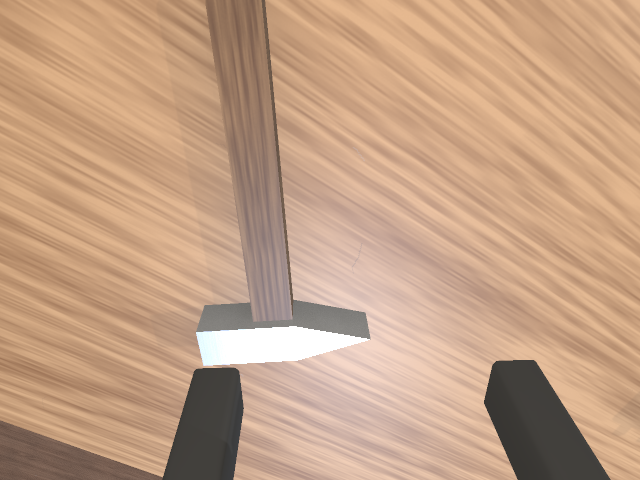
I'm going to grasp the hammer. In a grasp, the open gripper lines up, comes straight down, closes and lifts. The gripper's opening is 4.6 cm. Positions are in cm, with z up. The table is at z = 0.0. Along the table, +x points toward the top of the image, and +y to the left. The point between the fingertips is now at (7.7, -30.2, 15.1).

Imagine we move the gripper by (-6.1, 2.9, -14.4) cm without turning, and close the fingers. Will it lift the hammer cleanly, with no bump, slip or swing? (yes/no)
yes
